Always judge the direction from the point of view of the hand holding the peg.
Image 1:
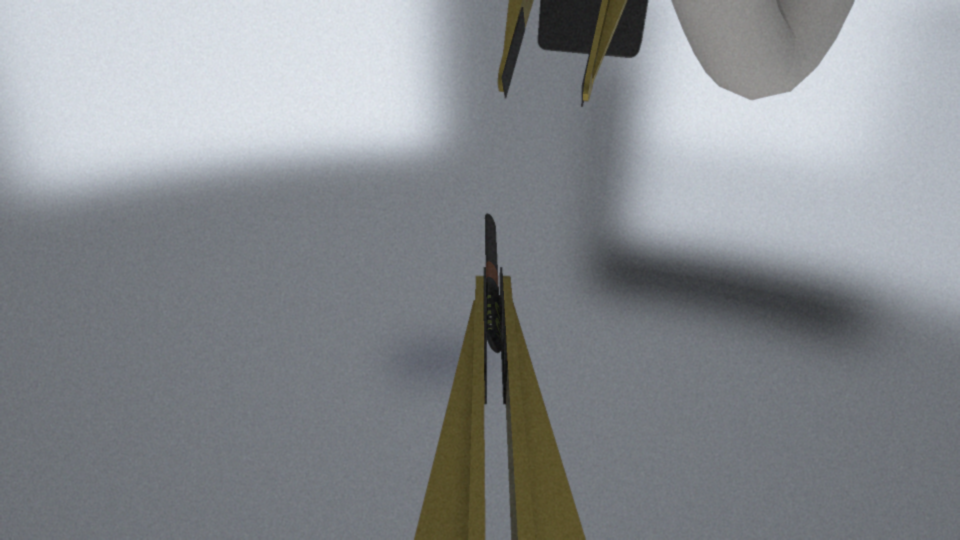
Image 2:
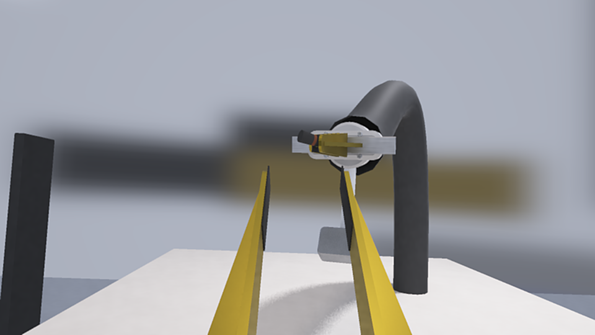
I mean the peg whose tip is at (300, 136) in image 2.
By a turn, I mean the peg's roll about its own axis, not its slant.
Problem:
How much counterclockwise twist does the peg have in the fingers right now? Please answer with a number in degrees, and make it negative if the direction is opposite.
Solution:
18
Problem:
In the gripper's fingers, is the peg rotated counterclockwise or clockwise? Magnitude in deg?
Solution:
Counterclockwise, 18 degrees
